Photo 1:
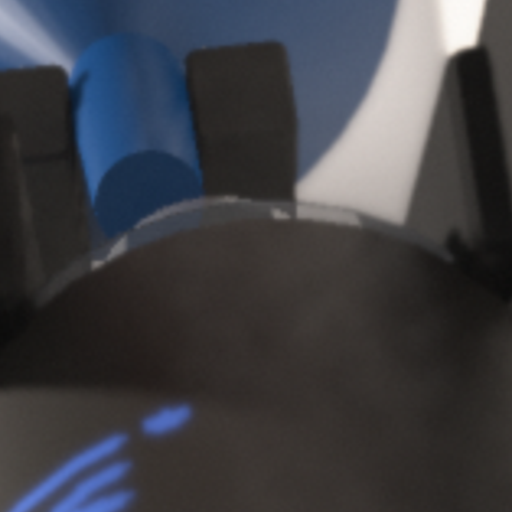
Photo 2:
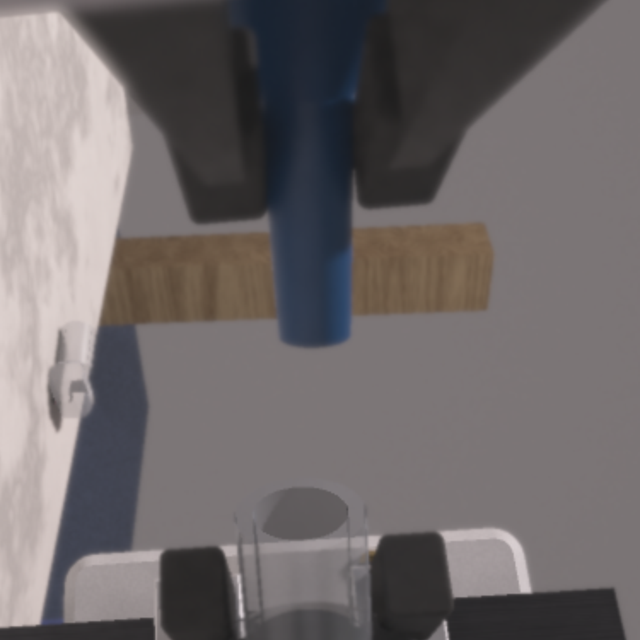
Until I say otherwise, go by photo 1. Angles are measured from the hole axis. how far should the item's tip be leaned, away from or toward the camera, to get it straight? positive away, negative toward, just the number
-3°

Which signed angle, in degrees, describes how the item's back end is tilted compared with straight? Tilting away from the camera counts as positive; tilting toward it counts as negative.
-3°

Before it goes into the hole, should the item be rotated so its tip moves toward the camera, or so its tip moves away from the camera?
It should be rotated so its tip moves toward the camera.

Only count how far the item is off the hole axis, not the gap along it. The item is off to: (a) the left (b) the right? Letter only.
a

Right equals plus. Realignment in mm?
3 mm

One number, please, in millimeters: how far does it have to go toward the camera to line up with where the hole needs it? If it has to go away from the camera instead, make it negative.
-1 mm

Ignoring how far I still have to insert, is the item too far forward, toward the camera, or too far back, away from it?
It's too far forward.
